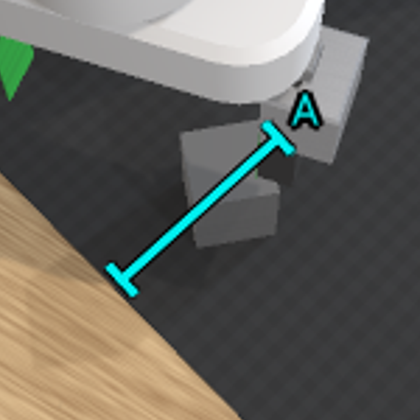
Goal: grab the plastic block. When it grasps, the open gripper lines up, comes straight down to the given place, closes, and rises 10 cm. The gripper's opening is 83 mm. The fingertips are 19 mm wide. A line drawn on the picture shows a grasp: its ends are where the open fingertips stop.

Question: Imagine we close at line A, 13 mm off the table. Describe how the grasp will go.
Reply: It's held firmly, and lifts cleanly.
